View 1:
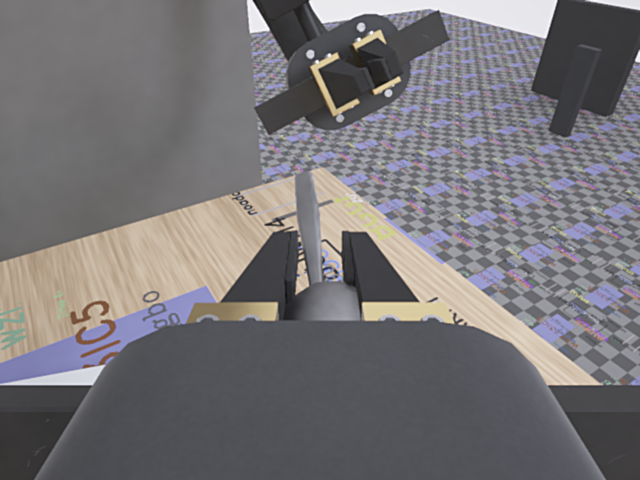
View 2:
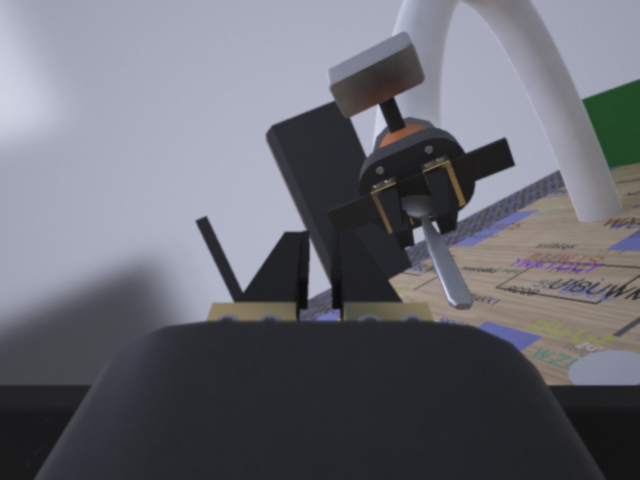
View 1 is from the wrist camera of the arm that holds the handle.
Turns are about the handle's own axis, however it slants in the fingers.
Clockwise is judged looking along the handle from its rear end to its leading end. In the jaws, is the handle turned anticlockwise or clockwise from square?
Anticlockwise

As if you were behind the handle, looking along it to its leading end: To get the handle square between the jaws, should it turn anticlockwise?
No

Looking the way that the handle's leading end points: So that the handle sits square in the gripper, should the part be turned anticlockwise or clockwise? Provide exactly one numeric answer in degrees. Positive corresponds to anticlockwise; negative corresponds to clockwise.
-19

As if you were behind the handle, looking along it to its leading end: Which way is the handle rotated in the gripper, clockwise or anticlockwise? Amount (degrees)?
Anticlockwise, 19 deg
